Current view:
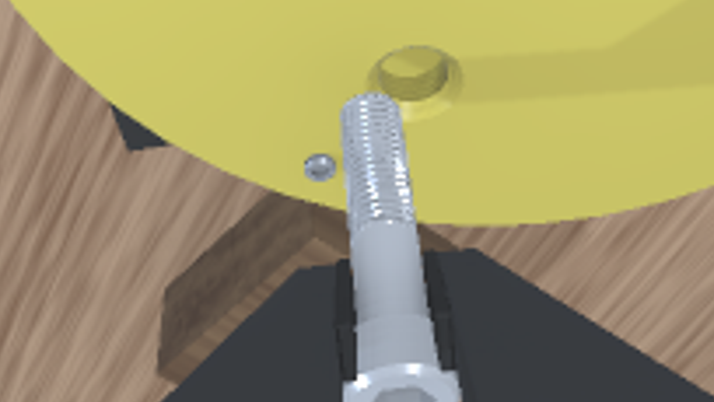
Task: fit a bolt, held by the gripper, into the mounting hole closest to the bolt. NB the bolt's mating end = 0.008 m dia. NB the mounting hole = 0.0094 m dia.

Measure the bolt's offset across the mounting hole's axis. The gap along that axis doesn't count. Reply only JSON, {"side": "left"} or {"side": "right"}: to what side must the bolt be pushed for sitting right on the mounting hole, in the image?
{"side": "right"}
